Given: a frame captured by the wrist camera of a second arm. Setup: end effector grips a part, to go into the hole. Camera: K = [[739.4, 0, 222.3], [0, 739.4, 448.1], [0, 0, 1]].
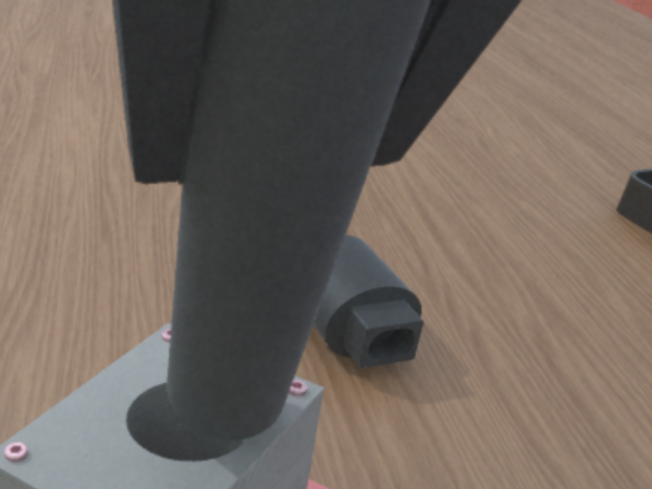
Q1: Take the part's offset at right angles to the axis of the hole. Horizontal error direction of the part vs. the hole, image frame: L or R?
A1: R
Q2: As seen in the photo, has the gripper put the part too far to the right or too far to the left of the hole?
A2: It has put it too far to the right.
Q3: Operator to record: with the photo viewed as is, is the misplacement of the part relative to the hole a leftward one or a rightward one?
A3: Rightward
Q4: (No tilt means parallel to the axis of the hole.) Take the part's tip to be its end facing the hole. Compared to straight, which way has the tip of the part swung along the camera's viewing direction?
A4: Away from the camera
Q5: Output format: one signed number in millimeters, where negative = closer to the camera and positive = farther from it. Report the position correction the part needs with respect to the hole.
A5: -3.0
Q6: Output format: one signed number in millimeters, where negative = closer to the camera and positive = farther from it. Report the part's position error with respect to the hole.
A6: 3.0
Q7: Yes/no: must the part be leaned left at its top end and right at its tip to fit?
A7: yes
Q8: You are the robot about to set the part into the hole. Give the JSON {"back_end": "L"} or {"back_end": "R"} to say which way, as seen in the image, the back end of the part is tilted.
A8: {"back_end": "R"}
